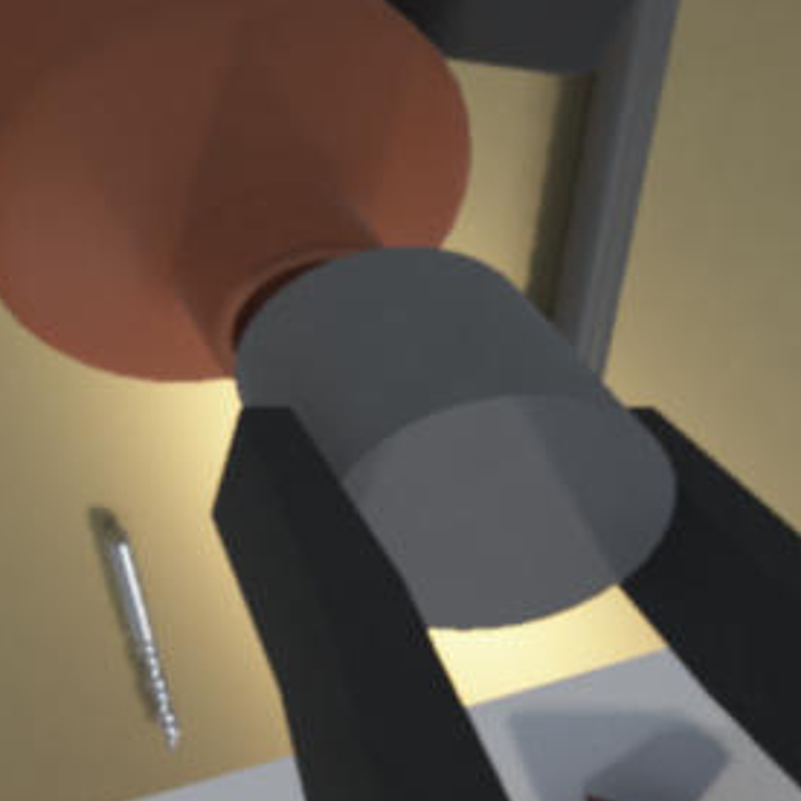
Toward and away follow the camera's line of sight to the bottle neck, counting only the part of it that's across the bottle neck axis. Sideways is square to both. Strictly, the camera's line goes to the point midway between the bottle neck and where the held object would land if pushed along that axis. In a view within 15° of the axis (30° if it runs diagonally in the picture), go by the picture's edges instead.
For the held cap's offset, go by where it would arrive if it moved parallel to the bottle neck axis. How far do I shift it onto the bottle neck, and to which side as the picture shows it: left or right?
2.9 mm to the left
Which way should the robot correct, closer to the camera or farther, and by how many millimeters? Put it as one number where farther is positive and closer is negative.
+2.8 mm
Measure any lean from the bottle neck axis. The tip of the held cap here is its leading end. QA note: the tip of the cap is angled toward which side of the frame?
Right
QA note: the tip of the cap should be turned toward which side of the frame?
Left
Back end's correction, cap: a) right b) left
a
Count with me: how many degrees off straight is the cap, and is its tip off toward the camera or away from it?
2 degrees, away from the camera.
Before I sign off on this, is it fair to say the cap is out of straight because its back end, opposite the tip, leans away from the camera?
No
